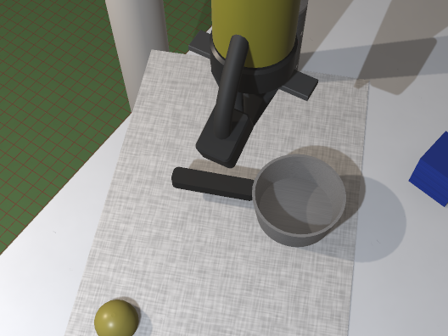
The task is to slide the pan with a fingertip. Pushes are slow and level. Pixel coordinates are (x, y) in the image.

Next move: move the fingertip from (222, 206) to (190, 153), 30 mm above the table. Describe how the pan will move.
It slides, and turns clockwise by about 25° (seen from above).
